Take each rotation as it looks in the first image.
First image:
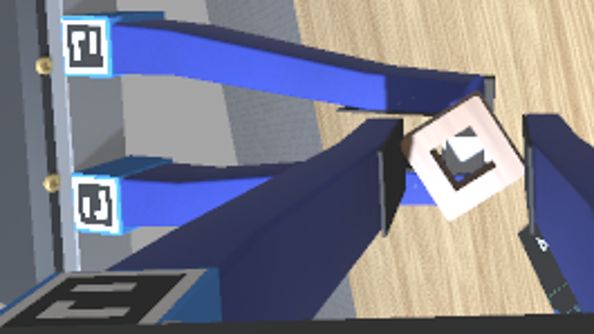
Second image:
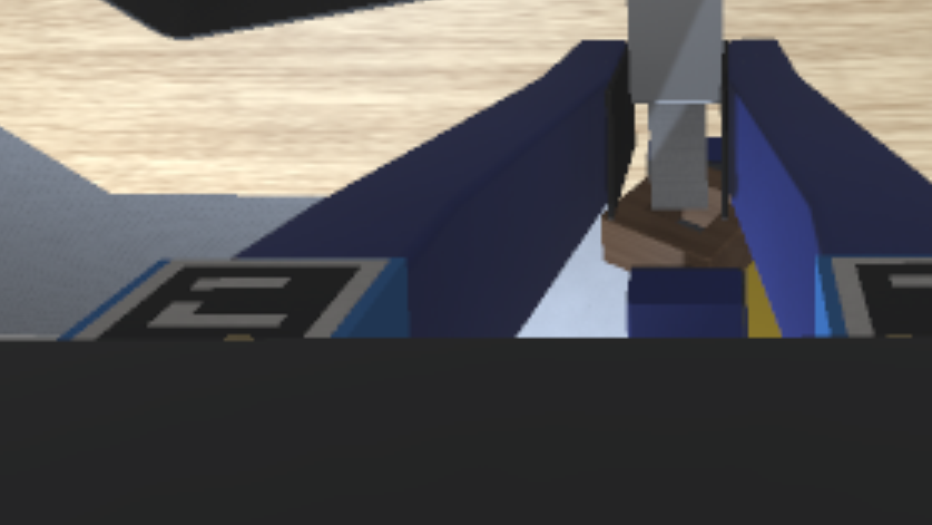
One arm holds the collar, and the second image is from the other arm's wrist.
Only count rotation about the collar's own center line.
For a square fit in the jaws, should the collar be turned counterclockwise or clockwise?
clockwise
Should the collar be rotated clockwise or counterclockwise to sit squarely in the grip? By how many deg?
31° clockwise
